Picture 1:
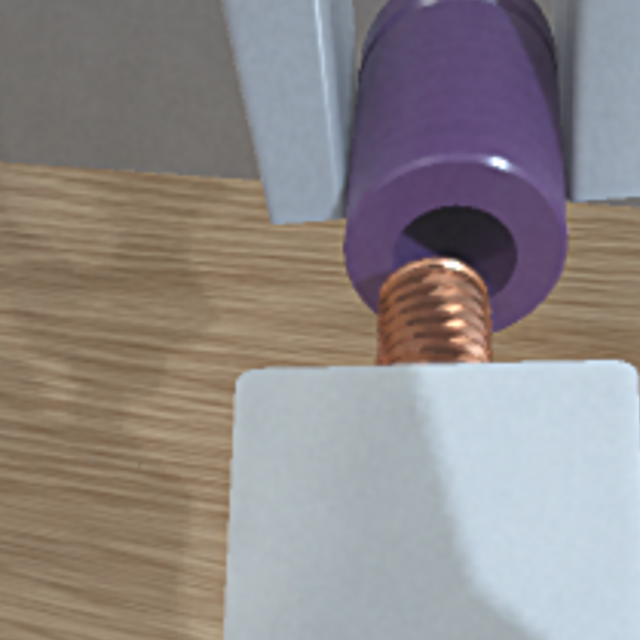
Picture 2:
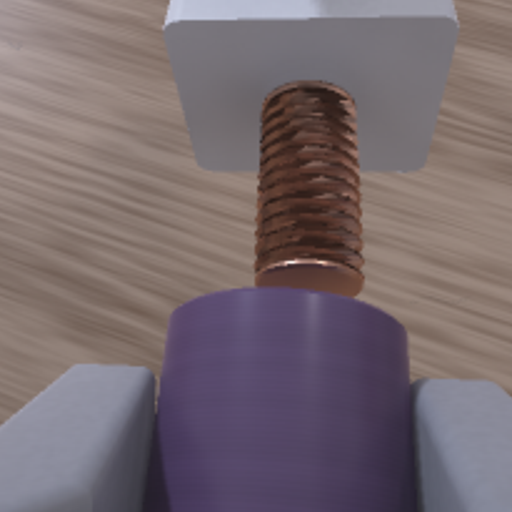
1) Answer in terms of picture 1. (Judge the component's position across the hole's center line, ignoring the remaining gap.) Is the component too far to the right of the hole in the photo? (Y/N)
N
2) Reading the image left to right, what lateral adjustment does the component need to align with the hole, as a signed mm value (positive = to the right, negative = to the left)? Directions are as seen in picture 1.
+1.8 mm
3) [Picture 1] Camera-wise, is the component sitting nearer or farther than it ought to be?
farther
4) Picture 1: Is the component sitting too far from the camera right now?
Yes
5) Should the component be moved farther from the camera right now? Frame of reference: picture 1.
No
